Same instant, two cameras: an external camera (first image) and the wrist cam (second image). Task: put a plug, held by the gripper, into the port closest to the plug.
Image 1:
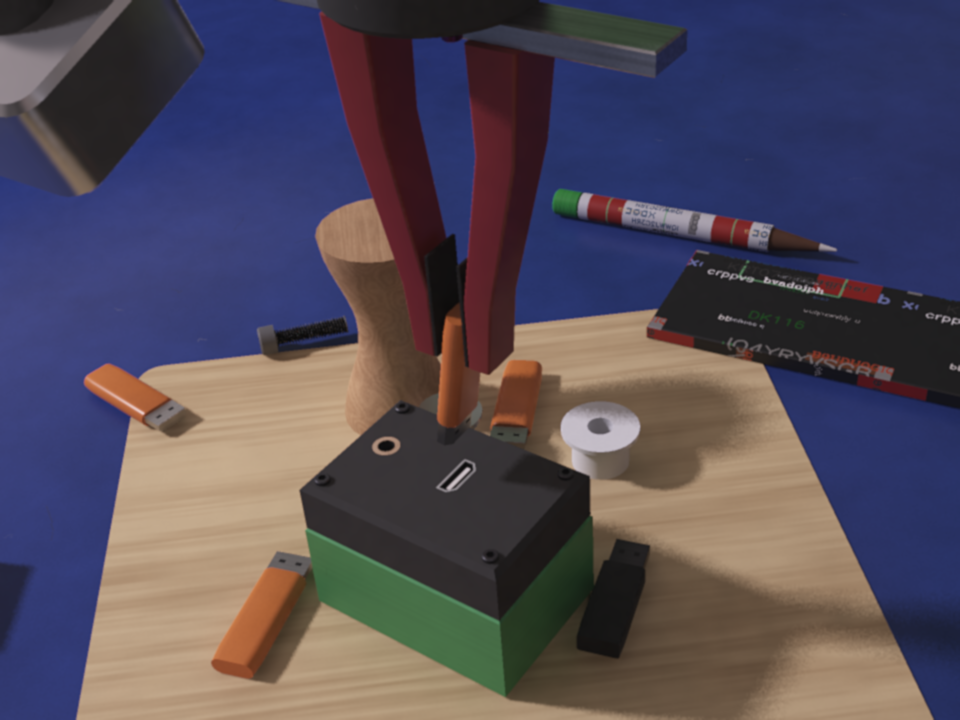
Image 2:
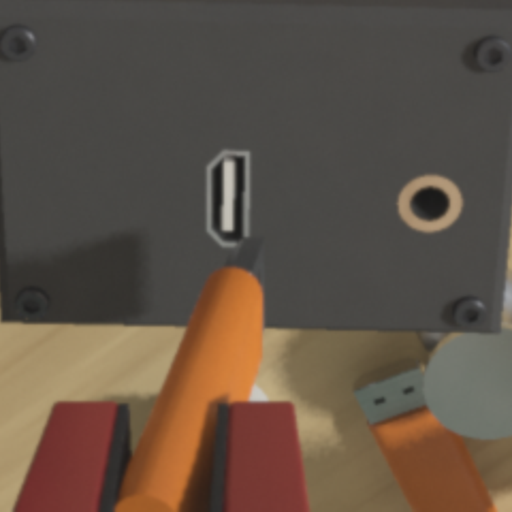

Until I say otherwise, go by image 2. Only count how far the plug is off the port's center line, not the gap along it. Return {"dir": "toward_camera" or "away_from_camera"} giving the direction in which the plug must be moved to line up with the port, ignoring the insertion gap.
{"dir": "toward_camera"}

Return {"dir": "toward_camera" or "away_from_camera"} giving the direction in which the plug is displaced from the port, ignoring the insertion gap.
{"dir": "away_from_camera"}

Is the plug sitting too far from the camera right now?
Yes

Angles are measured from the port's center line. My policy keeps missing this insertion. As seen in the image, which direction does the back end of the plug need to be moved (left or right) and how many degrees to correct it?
Right, 10 degrees

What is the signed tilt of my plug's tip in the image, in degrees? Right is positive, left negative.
10°

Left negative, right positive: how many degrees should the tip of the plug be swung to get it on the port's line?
-10°

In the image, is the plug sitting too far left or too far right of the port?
Right

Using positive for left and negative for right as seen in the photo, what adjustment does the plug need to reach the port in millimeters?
+3.6 mm
